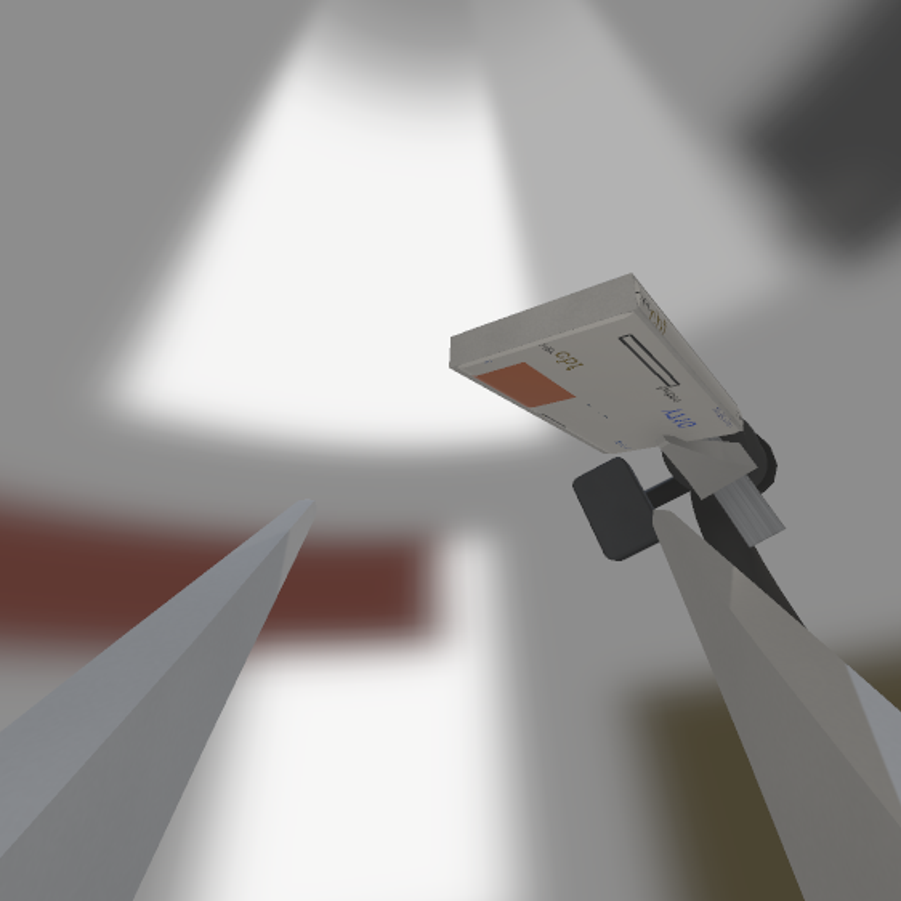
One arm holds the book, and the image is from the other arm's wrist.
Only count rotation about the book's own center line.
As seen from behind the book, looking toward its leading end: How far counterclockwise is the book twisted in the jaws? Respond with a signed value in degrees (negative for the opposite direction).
22

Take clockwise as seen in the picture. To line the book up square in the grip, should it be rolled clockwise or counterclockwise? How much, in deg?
22° counterclockwise
